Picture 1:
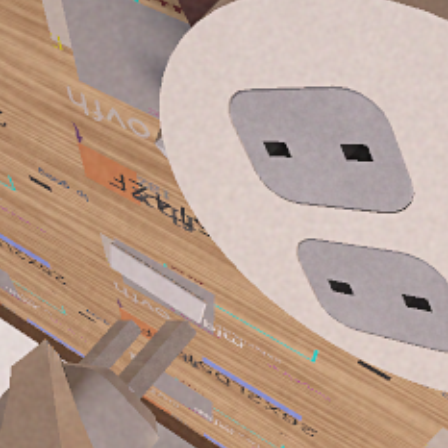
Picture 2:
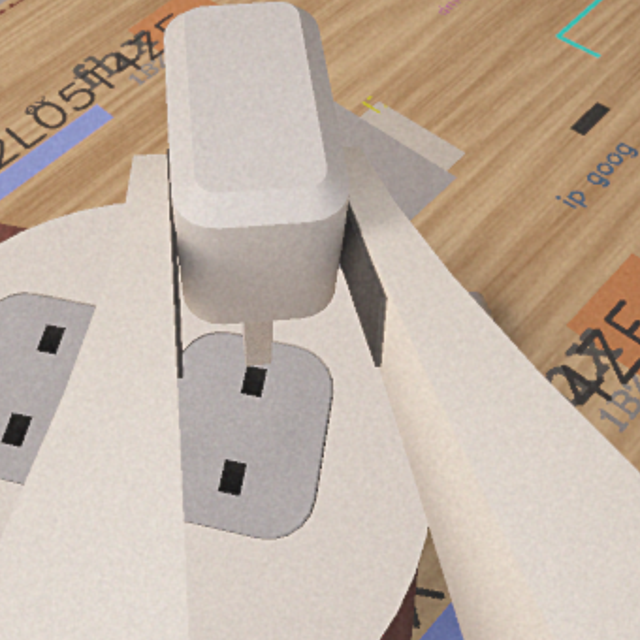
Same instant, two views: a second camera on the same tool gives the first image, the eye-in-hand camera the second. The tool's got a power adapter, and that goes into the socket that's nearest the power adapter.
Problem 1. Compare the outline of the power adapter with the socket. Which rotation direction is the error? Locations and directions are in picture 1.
Counterclockwise
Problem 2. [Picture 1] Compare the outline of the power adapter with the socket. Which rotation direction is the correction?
Clockwise
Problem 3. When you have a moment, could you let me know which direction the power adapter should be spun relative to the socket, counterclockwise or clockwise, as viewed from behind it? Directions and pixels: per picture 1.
Clockwise
